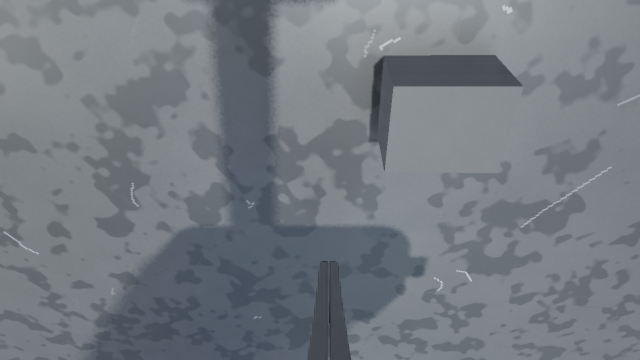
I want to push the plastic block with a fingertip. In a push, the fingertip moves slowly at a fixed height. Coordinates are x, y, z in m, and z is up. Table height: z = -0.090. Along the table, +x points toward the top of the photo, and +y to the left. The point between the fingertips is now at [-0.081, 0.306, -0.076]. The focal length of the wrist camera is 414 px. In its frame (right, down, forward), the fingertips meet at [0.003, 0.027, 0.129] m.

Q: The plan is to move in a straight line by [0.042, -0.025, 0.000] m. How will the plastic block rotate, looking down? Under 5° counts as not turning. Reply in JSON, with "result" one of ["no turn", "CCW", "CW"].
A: {"result": "no turn"}

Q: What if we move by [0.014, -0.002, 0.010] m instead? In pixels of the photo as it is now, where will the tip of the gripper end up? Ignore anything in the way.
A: [337, 260]

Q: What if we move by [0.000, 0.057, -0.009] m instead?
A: [155, 245]
